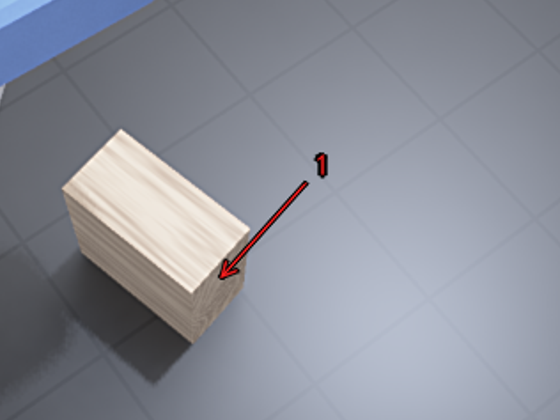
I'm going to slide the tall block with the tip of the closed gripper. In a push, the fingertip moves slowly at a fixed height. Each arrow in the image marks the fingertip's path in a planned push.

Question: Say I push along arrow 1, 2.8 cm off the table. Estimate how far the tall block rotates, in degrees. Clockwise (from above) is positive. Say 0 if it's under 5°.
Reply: 32
